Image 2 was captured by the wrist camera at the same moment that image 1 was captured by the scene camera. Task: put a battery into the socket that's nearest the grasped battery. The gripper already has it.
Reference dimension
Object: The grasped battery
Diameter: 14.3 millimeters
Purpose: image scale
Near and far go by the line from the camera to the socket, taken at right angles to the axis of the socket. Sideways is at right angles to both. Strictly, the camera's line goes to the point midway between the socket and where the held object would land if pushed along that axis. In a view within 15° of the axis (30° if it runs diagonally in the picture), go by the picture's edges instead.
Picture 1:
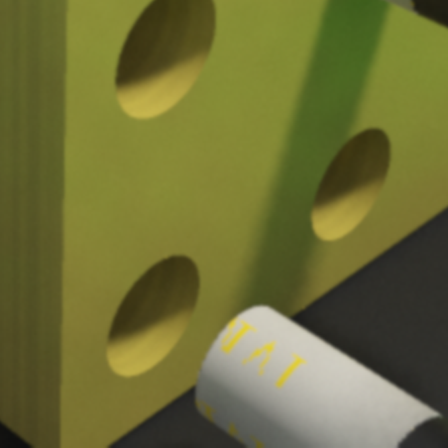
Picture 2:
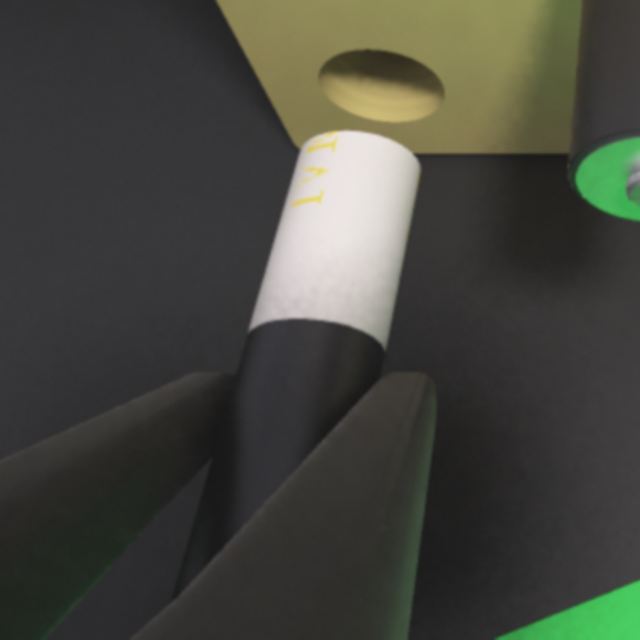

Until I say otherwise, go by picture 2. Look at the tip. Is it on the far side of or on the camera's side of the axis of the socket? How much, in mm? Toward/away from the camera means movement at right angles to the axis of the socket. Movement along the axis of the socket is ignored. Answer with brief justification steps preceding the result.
Picture 2: tip at (361, 161), socket at (382, 87)
Picture 1: tip at (234, 360), socket at (154, 315)
Let g be the gap along the axis, d the offset away from picture 2's camera, and s the offset to the right in picture 2
s ≈ -0.4 mm
In picture 2 it looks 9.2 mm out along the axis: 0.83 g + 0.56 d = 9.2
In picture 1 it looks -0.9 mm across the axis (down is positive): 0.88 d - 0.48 s = -0.9
Solving: g = 11.9 mm, d = -1.2 mm
Final answer: 1.2 mm to the camera's side
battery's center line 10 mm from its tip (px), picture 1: (307, 408)
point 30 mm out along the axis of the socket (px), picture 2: (330, 306)
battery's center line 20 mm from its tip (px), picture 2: (323, 318)
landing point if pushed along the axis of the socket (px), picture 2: (380, 81)
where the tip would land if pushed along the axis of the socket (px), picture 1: (154, 307)
